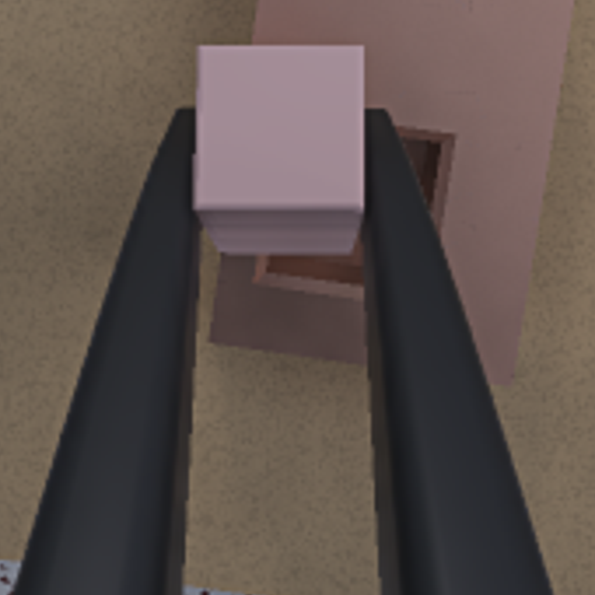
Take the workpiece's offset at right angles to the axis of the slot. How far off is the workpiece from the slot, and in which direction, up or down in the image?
5.4 mm up
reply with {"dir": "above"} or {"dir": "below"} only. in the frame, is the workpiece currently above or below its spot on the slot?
{"dir": "above"}
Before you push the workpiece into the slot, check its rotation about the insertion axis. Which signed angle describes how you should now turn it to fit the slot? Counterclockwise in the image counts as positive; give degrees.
-8°
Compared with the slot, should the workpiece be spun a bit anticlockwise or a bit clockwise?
clockwise
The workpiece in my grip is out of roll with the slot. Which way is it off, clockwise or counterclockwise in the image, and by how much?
Counterclockwise, by 8°.
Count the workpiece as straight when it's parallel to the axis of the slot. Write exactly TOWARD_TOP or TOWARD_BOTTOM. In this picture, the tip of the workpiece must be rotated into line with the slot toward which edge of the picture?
TOWARD_TOP
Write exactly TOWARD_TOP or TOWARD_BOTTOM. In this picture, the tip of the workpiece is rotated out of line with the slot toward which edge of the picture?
TOWARD_BOTTOM
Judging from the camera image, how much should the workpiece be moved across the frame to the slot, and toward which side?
12.5 mm toward the right
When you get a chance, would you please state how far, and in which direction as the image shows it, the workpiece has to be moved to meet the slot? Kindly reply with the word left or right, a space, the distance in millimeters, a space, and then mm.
right 12.5 mm
